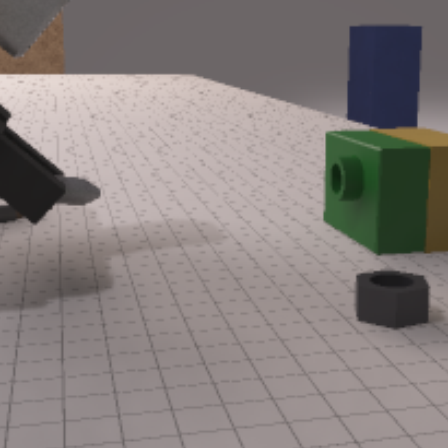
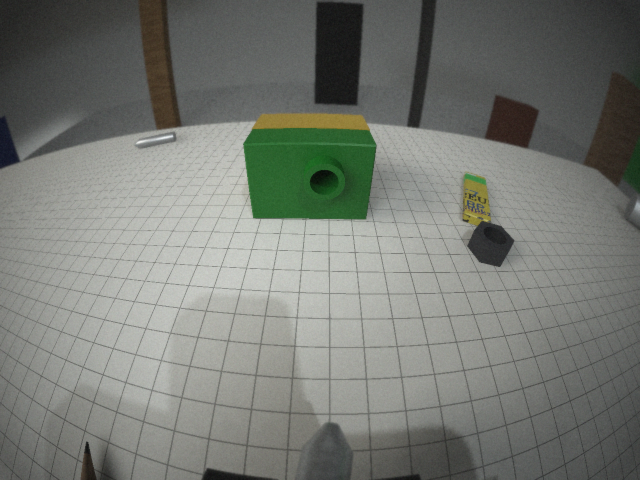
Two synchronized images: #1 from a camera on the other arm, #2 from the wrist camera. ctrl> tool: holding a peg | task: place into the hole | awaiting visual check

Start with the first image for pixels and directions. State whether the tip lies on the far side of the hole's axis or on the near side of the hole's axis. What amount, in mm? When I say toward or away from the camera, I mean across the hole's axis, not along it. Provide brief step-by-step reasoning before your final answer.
The first image: tip at (100, 193), hole at (336, 178)
The second image: tip at (331, 424), hole at (324, 182)
Let g be the gap along the axis, d the offset away from the first image's camera, and s the offset downward in the first image
s ≈ 1.7 mm
In the first image it looks 80.8 mm out along the axis: 0.93 g + 0.36 d = 80.8
In the second image it looks -0.2 mm across the axis (right is positive): -0.99 d + 0.12 s = -0.2
Solving: g = 86.7 mm, d = 0.4 mm
Final answer: 0.4 mm to the far side
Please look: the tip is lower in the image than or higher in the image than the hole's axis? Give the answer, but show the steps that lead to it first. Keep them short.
Tip at (100, 193), hole at (336, 178)
Gap along the axis ≈ 86.4 mm
Pushed straight in, it lands at (335, 183)
Its miss has a component of 4.6 px toward the bottom of the picture
Scale that way ≈ 2.68 px/mm
Offset = 4.6 / 2.68 = 1.7 mm
Final answer: Lower
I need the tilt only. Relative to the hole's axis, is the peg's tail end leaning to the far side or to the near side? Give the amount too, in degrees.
9° to the far side
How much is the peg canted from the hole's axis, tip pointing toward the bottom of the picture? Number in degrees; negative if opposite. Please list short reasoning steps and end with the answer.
Tip at (100, 193)
10 mm back along its center line: (70, 191)
If it were straight, that would be at (70, 194)
The difference has a component of 3.6 px toward the top of the picture
At about 2.93 px/mm, that's 3.6 / 2.93 = 1.2 mm
Its tail end leans asin(1.2 / 10) = 7° that way, so its tip points toward the bottom of the picture
Final answer: 7
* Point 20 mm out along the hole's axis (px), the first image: (284, 180)
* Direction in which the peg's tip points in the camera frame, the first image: [0.99, 0.08, 0.13]
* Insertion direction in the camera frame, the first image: [0.96, -0.05, 0.27]
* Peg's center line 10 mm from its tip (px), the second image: (323, 472)
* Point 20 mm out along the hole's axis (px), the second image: (325, 211)
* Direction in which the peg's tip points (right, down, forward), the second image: [0.16, -0.58, 0.80]
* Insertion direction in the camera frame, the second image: [-0.01, -0.66, 0.75]
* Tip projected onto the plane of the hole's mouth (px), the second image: (323, 186)
